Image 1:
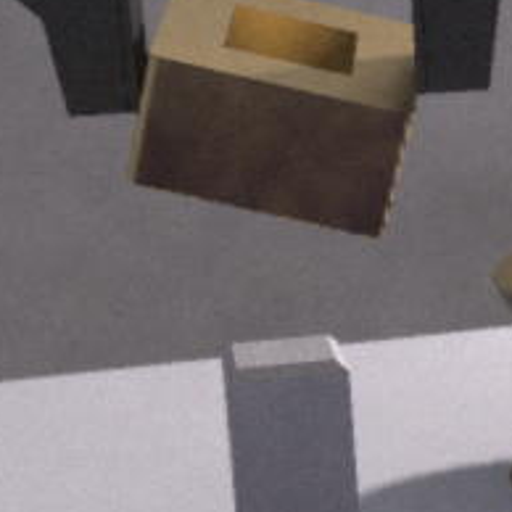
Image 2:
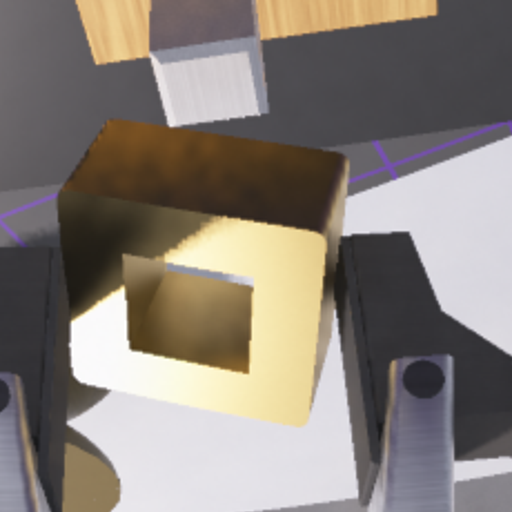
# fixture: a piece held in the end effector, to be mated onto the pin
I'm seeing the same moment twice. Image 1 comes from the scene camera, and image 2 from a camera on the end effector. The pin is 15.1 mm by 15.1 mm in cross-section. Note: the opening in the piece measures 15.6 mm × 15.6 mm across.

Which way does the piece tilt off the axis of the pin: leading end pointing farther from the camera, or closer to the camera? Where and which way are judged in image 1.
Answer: farther

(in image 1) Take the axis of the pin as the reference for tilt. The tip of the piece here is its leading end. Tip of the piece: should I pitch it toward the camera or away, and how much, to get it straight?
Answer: Toward, 15°

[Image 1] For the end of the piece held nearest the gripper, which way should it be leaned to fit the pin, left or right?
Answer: left

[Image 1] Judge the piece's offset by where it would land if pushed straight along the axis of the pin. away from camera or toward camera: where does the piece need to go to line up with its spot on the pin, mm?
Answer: toward camera, 4.3 mm

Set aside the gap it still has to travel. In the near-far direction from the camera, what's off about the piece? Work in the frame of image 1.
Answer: It's too far from the camera.

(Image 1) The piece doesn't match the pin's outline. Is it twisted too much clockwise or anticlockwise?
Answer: clockwise

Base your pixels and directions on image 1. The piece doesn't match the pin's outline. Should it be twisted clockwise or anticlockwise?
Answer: anticlockwise
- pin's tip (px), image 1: (282, 351)
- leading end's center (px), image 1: (265, 161)
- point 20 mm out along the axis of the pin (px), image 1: (270, 194)
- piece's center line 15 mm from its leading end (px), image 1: (290, 50)
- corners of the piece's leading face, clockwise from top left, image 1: (158, 88), (391, 142), (382, 242), (123, 183)
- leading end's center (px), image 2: (223, 234)
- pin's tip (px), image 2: (211, 89)
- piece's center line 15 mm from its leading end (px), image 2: (191, 308)
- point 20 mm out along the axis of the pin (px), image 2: (216, 193)
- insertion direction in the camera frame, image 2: [-0.01, -0.70, 0.72]
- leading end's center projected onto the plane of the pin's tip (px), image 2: (216, 111)
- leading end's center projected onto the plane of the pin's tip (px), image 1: (279, 342)
